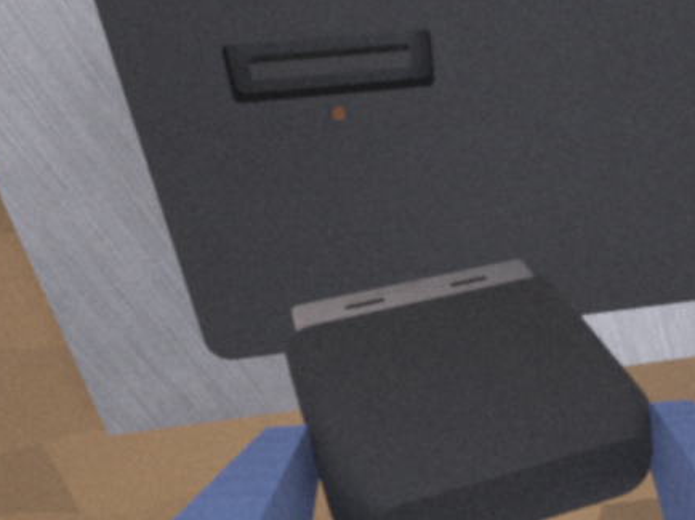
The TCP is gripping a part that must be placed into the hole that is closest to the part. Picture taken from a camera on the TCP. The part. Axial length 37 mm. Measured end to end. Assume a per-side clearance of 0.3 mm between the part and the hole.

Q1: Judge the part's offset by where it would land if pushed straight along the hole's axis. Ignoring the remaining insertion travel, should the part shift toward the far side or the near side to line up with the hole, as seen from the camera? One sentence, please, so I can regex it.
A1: It should shift toward the near side.
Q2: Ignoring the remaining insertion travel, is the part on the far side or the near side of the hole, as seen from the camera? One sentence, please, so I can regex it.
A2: It is on the far side.
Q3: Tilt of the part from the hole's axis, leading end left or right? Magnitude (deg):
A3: 11° left
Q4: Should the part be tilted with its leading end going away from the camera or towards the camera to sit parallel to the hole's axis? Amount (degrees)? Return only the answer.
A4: 5° away
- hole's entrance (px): (331, 66)
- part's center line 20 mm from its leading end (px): (462, 396)
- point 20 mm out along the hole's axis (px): (331, 99)
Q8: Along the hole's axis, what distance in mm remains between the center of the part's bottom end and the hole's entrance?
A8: Unclear from nearly end-on: roughly 32 to 47 mm. A side view would settle it.
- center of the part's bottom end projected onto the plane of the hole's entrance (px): (394, 198)
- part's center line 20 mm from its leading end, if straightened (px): (428, 390)
